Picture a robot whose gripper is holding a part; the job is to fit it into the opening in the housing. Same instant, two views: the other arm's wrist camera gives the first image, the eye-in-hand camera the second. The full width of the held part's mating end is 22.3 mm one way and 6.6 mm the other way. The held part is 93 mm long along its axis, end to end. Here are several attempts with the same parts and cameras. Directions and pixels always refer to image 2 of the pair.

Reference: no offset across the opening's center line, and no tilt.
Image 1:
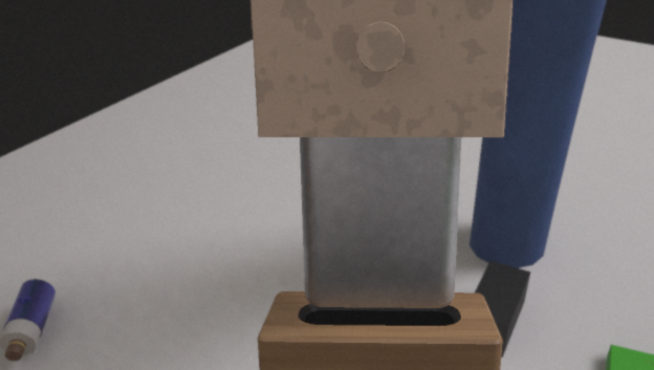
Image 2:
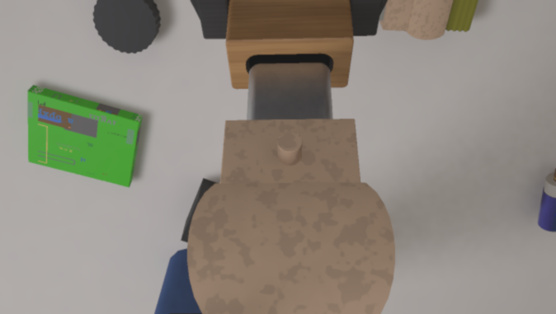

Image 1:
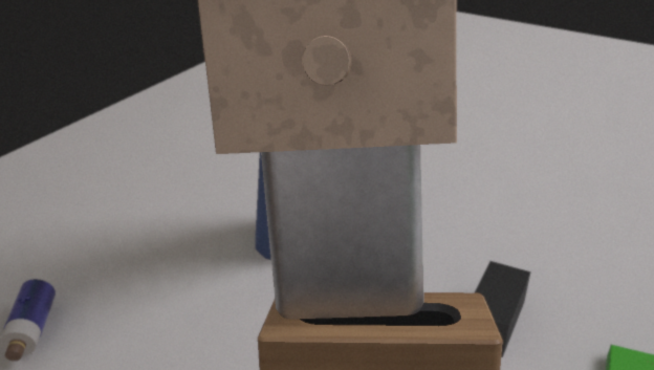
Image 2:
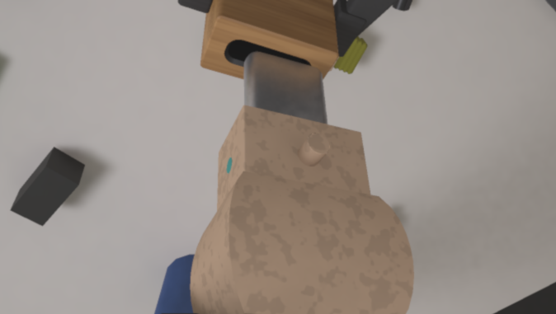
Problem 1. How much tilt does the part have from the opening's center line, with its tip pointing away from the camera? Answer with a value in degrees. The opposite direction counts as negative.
-2
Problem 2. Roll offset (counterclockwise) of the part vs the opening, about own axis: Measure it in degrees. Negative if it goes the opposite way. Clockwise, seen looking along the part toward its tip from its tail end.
0
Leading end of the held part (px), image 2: [283, 67]
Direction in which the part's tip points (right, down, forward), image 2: [-0.03, -0.87, 0.49]

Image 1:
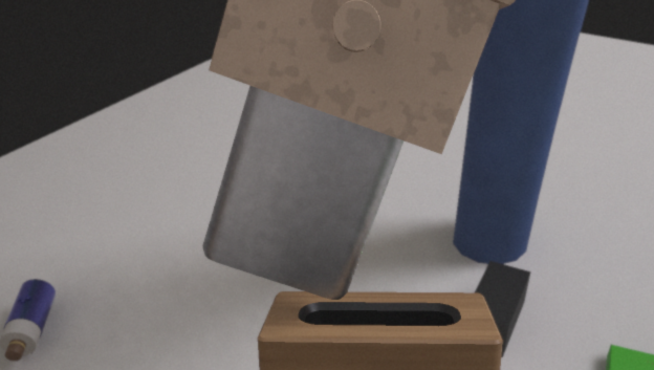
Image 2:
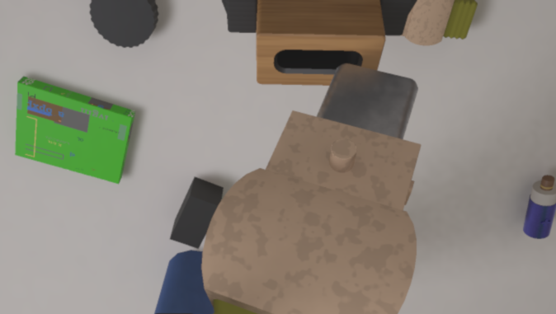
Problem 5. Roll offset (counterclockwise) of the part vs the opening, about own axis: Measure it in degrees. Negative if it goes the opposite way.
3
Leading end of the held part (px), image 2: [376, 79]
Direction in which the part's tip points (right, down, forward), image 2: [0.36, -0.81, 0.46]
